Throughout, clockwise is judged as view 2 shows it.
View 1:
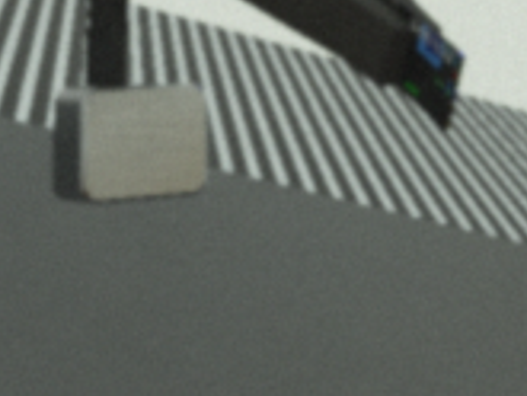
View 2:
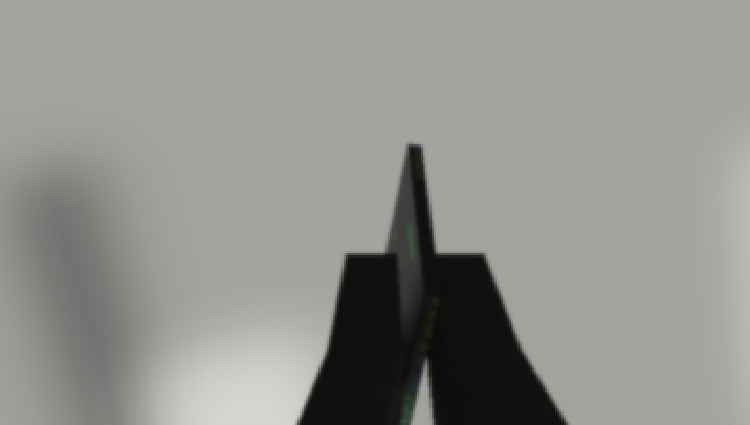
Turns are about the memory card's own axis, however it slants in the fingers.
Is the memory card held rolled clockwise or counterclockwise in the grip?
clockwise
